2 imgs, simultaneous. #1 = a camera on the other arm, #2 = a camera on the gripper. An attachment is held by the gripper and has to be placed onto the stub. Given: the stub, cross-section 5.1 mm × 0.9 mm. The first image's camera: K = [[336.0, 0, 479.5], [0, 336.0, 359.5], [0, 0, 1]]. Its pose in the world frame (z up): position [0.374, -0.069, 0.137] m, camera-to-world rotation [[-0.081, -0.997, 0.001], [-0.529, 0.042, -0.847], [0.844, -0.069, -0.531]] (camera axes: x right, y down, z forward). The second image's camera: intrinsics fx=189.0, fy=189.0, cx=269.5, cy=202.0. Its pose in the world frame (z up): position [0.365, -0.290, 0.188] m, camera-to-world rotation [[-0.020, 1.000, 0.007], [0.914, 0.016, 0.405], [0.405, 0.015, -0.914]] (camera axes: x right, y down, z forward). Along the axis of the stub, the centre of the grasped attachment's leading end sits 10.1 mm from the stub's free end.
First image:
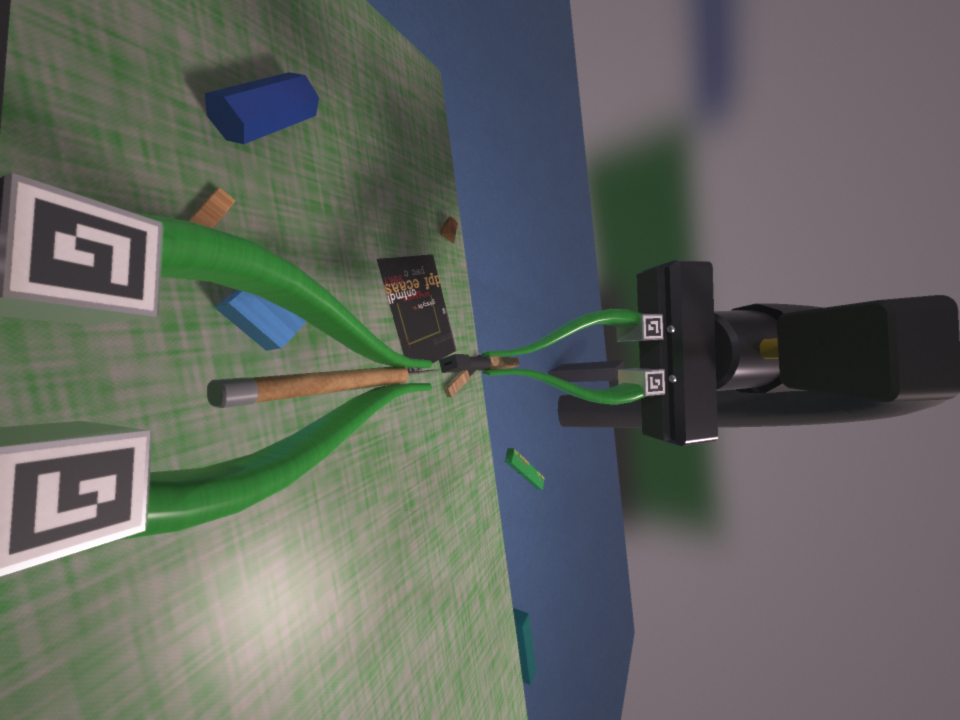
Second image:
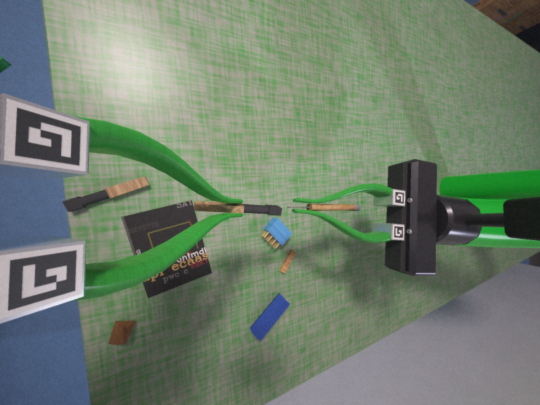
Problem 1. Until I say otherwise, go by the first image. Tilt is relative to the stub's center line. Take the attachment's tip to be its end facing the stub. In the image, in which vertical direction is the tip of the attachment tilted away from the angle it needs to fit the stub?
Up
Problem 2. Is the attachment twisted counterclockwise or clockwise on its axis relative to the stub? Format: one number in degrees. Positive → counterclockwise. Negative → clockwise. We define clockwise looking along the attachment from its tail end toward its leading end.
-16
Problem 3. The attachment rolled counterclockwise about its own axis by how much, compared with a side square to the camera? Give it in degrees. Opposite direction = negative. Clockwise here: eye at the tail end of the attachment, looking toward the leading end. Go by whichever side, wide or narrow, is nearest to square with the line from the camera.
-16
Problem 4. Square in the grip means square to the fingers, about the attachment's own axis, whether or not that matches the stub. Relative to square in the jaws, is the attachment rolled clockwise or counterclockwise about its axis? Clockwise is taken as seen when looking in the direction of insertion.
Clockwise
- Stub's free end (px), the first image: (435,370)
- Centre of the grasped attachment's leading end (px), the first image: (448,363)
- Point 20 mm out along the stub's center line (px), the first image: (459,368)
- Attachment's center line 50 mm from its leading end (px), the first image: (495,363)
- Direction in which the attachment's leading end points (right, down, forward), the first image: [-0.54, -0.01, -0.84]
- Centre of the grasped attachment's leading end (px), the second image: (279,210)
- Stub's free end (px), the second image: (288,207)
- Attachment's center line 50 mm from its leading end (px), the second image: (225,207)
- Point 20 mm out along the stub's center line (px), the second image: (269,207)
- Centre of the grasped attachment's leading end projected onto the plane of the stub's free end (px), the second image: (288,210)
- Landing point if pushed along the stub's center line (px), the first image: (435,364)
